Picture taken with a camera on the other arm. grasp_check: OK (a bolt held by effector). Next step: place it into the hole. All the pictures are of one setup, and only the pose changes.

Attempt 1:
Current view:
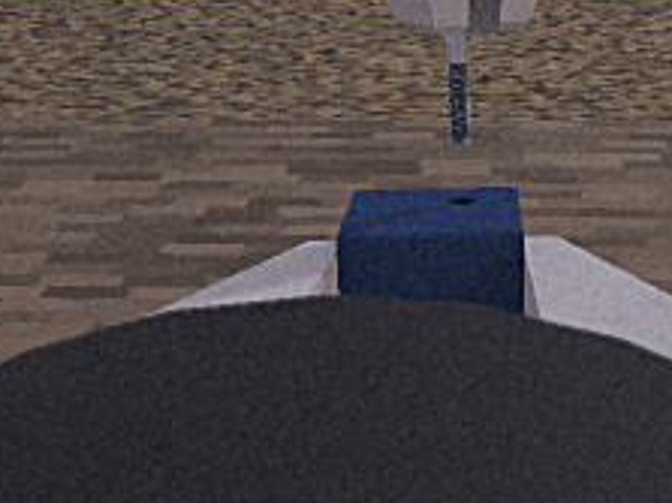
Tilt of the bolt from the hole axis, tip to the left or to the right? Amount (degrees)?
0°
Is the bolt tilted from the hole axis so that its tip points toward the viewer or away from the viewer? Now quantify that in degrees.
0°
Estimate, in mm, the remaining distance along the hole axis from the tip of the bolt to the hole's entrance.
8.8 mm

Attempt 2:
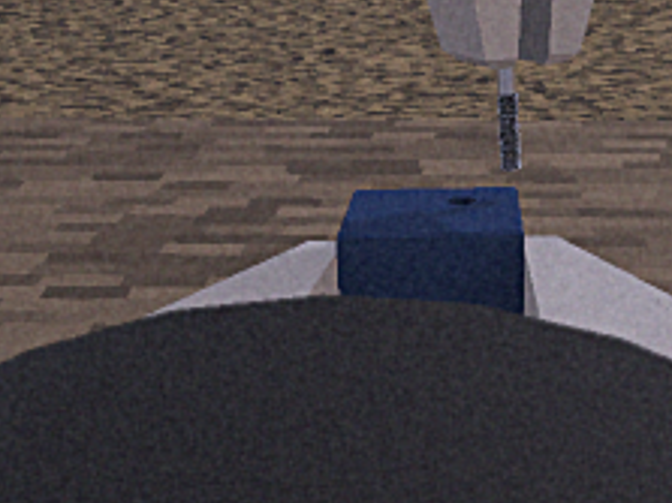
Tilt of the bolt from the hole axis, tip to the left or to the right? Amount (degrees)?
Right, 2°
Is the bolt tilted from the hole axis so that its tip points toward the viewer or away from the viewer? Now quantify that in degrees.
Away, 1°
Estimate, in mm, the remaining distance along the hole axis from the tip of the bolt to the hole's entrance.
4.3 mm

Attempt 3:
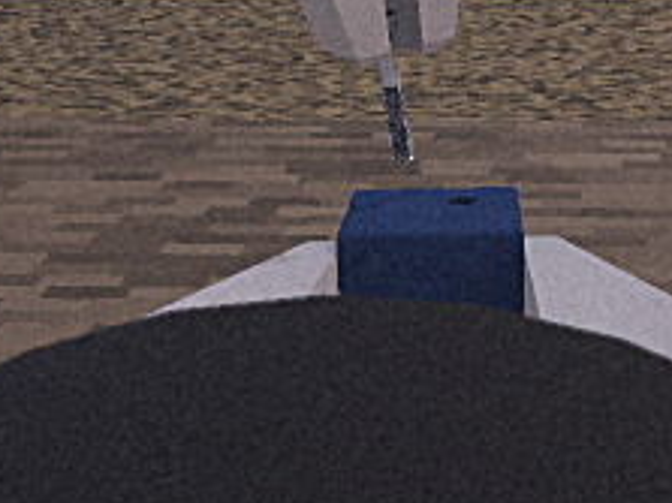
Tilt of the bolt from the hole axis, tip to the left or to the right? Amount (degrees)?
Right, 7°
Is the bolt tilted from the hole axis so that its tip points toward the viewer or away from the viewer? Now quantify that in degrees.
Away, 3°
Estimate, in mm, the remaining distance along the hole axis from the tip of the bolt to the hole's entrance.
5.7 mm

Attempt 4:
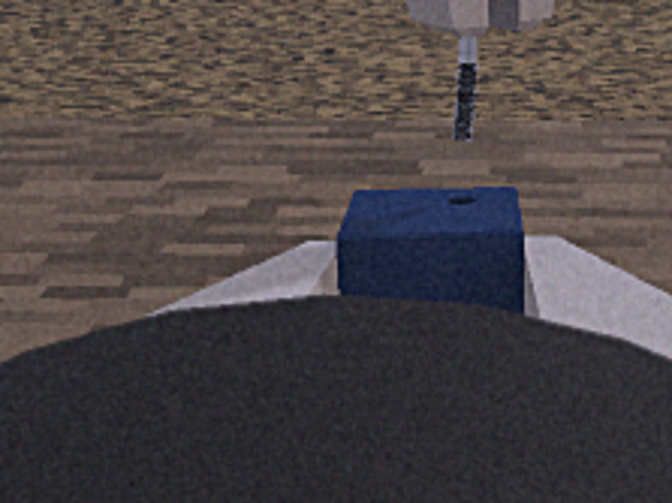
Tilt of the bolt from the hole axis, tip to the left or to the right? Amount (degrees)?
Left, 6°
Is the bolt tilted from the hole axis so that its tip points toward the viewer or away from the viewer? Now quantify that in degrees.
Toward, 3°
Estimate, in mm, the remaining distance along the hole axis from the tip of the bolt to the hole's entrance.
8.8 mm

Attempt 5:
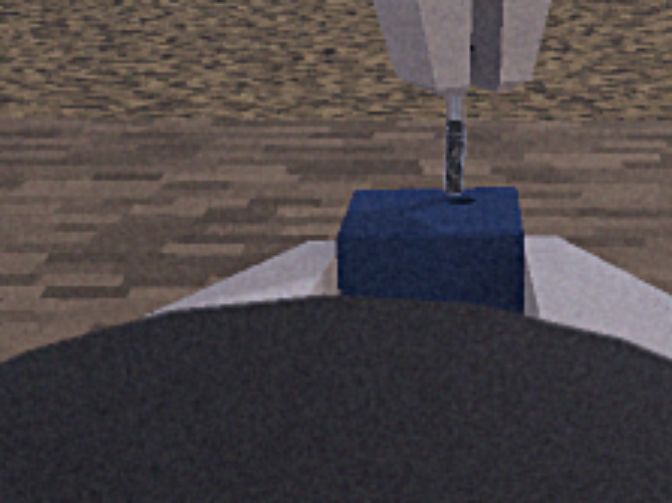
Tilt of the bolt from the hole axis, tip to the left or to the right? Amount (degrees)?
Left, 3°
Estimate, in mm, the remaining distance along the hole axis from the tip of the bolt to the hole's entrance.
0.7 mm

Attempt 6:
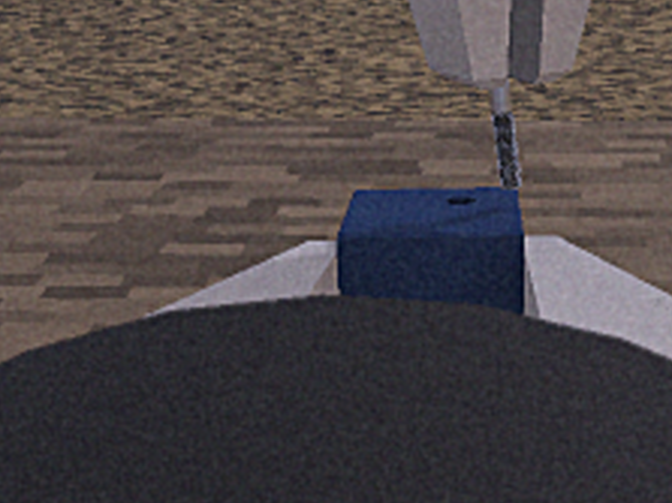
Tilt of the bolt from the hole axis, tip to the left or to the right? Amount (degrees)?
Right, 6°
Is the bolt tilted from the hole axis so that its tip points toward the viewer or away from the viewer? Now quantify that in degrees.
Away, 4°
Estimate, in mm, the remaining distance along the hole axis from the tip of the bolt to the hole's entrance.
2.9 mm

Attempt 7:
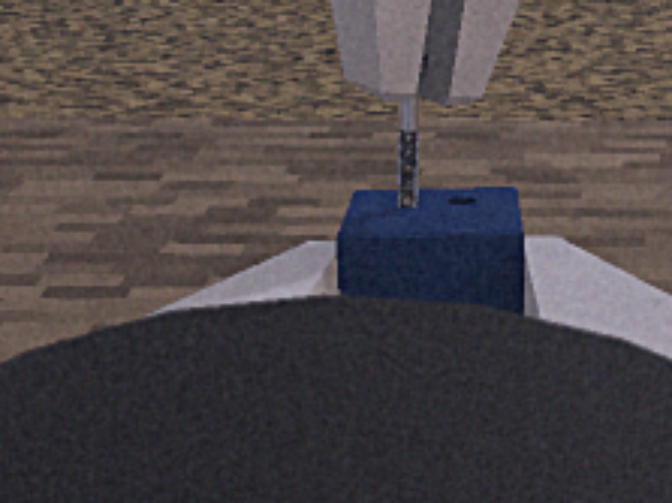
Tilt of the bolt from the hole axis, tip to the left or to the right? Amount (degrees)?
Left, 3°
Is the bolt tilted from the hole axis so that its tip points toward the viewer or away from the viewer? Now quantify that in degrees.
Away, 2°
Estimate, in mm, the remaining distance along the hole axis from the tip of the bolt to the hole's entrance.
0.2 mm

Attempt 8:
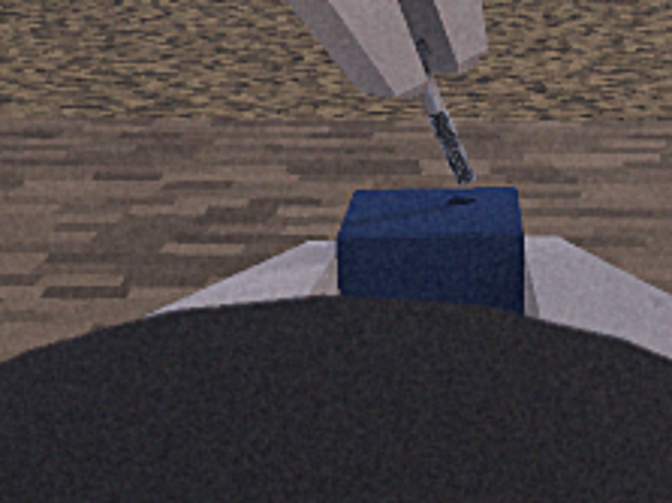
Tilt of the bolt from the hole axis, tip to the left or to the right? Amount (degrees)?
Right, 21°
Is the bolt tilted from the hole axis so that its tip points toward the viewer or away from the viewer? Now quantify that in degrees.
Away, 3°
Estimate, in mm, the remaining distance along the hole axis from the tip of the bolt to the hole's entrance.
3.0 mm
